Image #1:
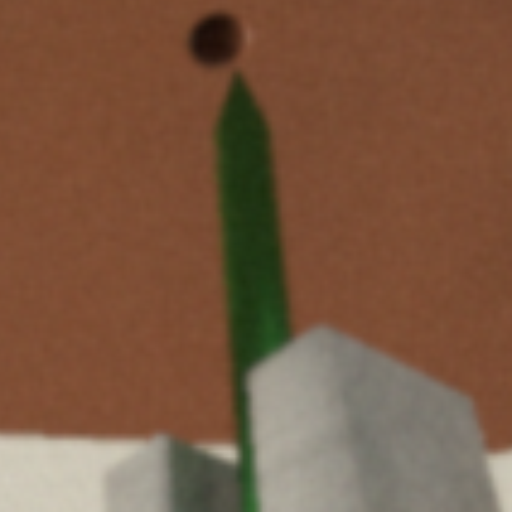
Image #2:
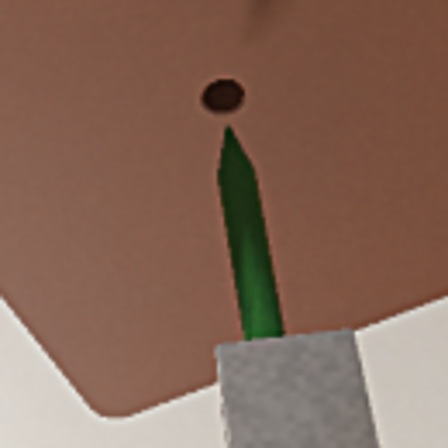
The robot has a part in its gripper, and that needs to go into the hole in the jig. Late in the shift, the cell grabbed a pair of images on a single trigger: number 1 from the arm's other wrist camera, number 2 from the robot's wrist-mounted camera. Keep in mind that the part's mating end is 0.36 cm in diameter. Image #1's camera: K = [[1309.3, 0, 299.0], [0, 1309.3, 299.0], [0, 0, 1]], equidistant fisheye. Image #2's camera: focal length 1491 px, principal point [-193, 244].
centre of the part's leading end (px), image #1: [237, 72]
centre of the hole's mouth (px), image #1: [218, 40]
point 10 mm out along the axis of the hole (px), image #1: [261, 107]
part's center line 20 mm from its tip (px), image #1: [259, 323]
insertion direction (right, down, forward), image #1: [-0.31, -0.57, 0.76]
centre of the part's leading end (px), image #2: [228, 127]
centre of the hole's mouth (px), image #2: [223, 96]
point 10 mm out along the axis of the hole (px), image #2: [234, 156]
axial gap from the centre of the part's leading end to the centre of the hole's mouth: 5 mm
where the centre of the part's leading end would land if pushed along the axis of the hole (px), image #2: [222, 97]
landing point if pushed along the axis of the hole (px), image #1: [216, 40]
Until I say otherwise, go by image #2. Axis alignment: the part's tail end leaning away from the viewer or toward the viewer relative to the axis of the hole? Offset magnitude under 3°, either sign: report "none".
away
